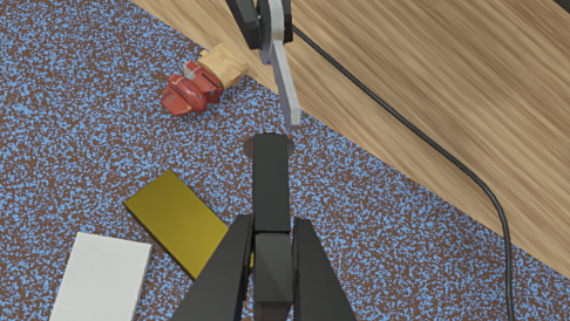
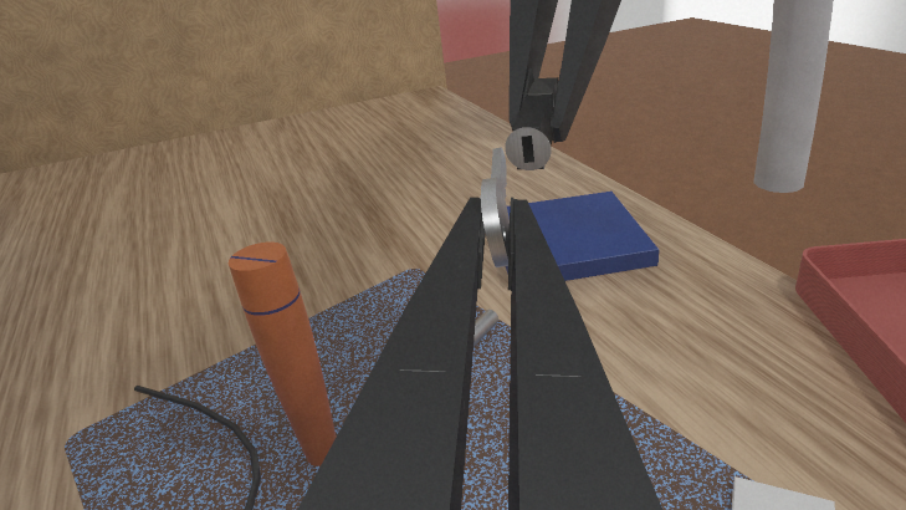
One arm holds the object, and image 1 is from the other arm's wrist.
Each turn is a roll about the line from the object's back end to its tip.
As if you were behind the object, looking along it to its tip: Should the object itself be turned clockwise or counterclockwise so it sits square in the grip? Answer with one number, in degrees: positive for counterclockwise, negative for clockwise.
-14
